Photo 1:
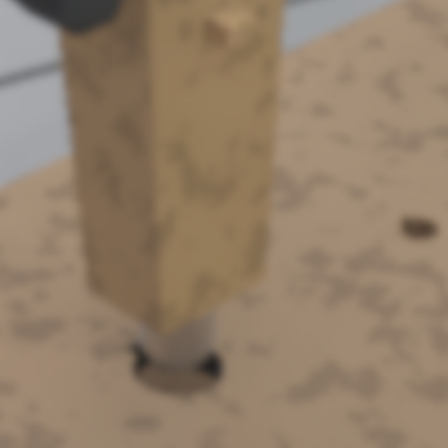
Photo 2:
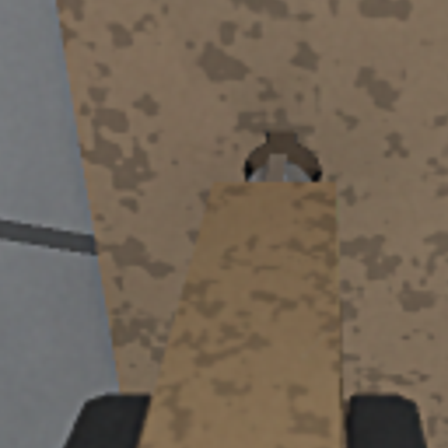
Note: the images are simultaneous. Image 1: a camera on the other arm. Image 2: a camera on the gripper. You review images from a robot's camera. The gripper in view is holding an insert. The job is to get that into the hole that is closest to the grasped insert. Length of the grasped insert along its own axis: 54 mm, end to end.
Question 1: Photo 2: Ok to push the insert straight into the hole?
Yes. It's lined up and straight, so push it straight in.
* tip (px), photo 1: (178, 353)
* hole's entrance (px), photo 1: (178, 367)
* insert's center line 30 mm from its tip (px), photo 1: (171, 61)
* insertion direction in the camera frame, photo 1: [0.05, 0.93, 0.35]
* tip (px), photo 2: (281, 180)
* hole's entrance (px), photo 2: (282, 172)
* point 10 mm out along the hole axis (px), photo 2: (276, 226)
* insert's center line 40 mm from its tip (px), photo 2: (252, 433)
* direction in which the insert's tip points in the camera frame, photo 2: [0.01, -0.65, 0.76]
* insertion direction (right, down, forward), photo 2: [0.01, -0.65, 0.76]
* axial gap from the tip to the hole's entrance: 1.5 mm
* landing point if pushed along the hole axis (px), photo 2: (282, 172)
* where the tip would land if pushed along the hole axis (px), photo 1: (178, 367)
